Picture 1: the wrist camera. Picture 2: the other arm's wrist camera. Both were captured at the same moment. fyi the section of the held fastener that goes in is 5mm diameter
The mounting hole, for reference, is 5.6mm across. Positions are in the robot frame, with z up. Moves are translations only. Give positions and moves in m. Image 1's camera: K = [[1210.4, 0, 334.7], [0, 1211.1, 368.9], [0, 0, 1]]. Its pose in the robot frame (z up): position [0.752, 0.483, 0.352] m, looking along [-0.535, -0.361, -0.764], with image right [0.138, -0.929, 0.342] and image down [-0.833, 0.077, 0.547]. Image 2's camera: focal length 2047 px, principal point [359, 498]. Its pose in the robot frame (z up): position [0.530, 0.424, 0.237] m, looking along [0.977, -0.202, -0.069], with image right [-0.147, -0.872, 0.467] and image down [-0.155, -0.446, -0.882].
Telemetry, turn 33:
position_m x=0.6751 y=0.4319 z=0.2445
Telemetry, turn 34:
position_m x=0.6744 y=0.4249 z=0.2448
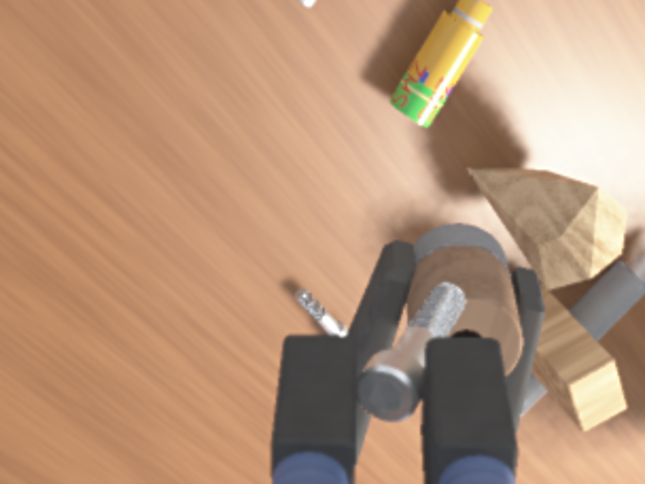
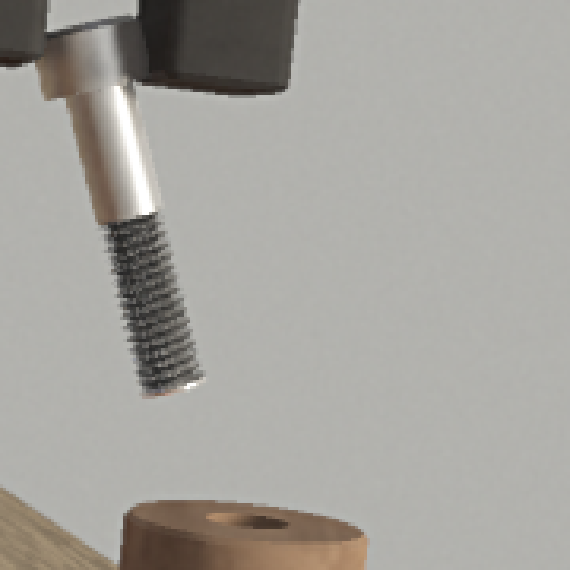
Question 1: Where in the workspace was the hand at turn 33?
x=0.6751 y=0.4319 z=0.2445
